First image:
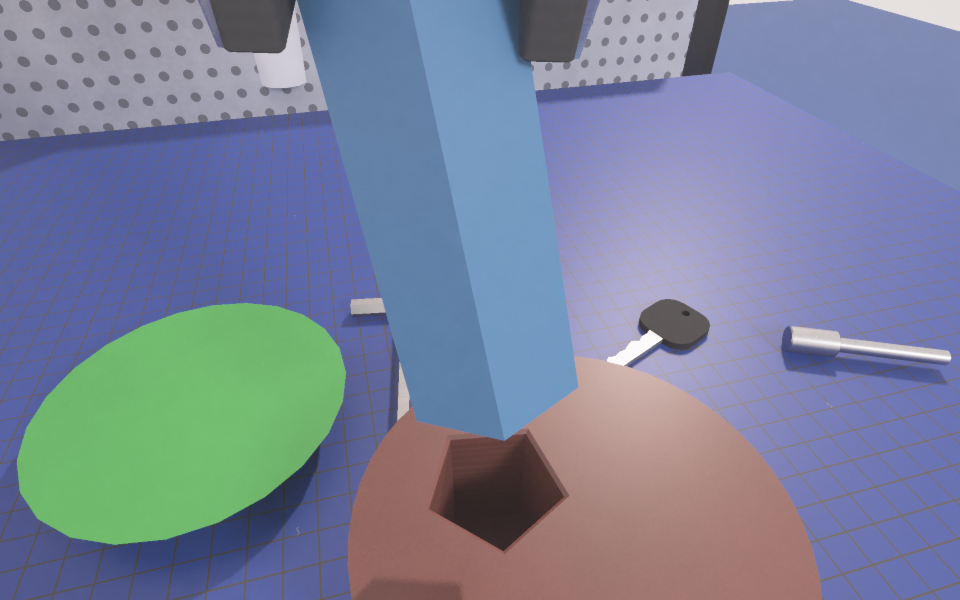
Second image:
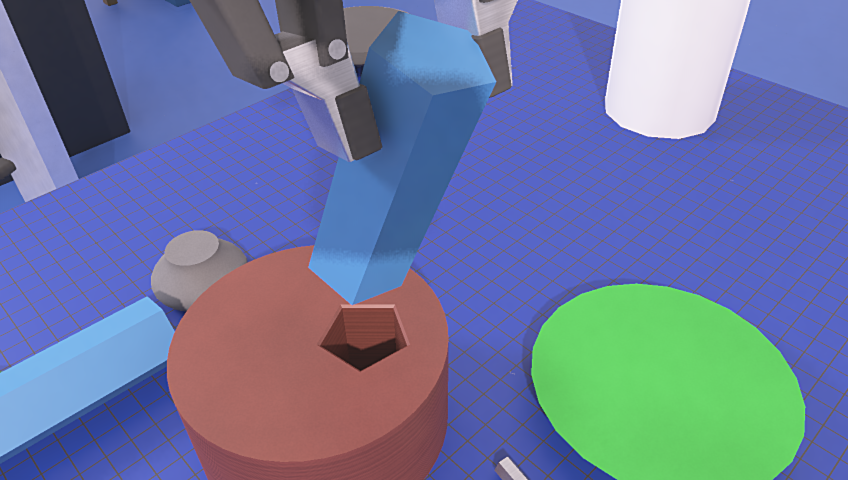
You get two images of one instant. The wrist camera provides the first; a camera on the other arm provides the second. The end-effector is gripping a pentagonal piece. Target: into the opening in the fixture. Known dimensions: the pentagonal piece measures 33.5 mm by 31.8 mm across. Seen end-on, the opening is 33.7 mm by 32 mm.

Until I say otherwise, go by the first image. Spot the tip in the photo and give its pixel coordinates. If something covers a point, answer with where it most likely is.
(494, 390)
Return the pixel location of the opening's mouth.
(494, 481)
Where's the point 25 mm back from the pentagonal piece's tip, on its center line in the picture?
(471, 281)
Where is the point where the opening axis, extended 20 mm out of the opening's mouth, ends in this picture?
(495, 432)
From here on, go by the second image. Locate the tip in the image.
(356, 264)
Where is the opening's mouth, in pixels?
(364, 333)
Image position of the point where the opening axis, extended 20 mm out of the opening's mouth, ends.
(360, 297)
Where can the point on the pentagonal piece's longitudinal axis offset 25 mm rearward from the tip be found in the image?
(373, 220)
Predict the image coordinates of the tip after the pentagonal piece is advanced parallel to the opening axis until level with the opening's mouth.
(364, 330)
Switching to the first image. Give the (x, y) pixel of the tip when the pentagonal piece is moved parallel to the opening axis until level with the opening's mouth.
(492, 484)
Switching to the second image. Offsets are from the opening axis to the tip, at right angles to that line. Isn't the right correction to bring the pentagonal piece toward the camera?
Yes
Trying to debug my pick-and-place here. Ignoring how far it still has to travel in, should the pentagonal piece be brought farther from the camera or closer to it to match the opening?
Closer
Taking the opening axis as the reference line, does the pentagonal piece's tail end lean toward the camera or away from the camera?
Toward
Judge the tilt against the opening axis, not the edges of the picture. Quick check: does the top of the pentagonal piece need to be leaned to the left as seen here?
Yes.
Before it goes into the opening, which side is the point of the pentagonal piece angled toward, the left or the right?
It's angled toward the left.
